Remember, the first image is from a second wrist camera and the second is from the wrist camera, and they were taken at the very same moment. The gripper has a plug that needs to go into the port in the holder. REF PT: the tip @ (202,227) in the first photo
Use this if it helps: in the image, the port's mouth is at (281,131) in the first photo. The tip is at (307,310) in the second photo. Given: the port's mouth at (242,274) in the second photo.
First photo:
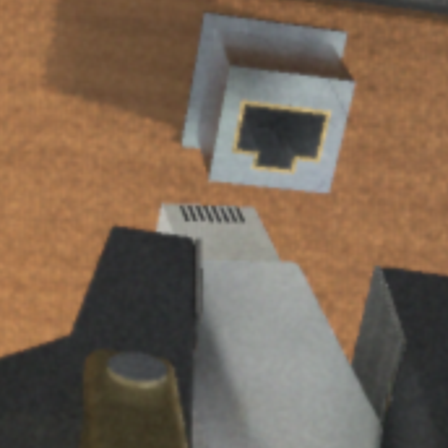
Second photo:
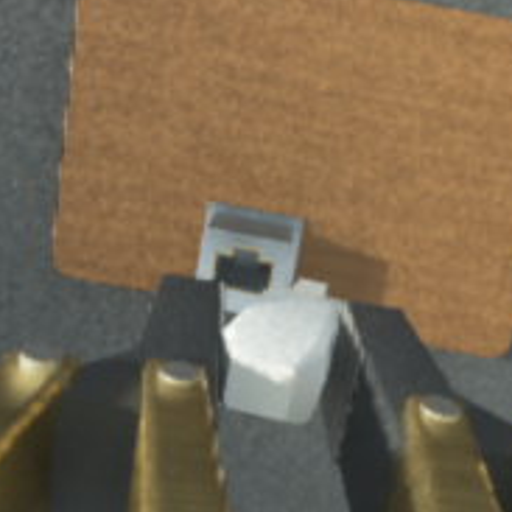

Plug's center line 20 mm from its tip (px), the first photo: (245,327)
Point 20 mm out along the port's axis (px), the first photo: (308,194)
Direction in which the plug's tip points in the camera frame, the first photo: [-0.27, -0.58, 0.77]
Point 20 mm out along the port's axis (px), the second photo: (233,303)
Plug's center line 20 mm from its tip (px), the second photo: (291,336)
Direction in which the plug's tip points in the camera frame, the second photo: [0.18, -0.21, 0.96]
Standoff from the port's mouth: 25.6 mm
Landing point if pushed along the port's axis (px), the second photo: (309,272)
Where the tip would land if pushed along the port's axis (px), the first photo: (181,142)
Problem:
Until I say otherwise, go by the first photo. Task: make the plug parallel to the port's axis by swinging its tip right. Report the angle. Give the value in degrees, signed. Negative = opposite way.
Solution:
+5
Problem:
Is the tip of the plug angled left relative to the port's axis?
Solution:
Yes
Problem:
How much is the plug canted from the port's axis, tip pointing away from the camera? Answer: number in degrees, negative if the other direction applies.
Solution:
-8
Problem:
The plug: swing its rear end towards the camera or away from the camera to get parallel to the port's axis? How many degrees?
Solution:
8 deg towards
